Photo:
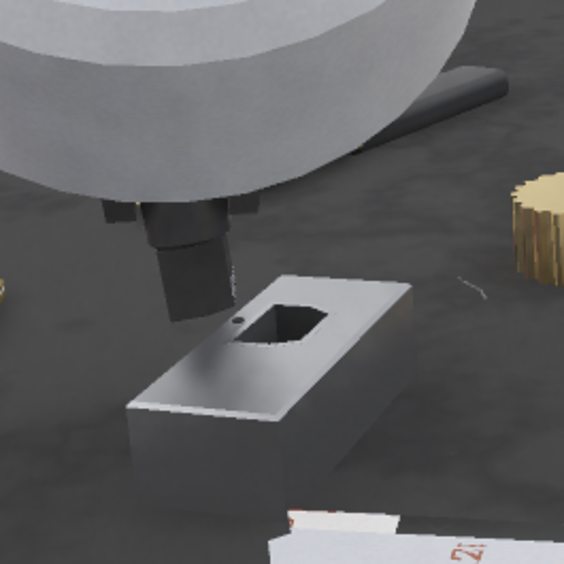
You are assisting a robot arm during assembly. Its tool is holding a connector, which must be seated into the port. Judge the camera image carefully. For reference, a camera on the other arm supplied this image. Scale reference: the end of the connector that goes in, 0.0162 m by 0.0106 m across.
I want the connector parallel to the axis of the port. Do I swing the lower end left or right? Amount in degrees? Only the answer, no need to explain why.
Left, 5 deg
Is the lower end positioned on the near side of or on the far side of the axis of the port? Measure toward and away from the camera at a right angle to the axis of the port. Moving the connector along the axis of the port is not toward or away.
Far side
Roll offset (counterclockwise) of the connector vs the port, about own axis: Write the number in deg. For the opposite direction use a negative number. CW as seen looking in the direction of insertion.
+25
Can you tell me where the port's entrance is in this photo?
(284, 324)
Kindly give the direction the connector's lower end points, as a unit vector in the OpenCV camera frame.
[0.17, 0.97, 0.17]
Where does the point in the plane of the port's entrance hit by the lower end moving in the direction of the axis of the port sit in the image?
(206, 317)
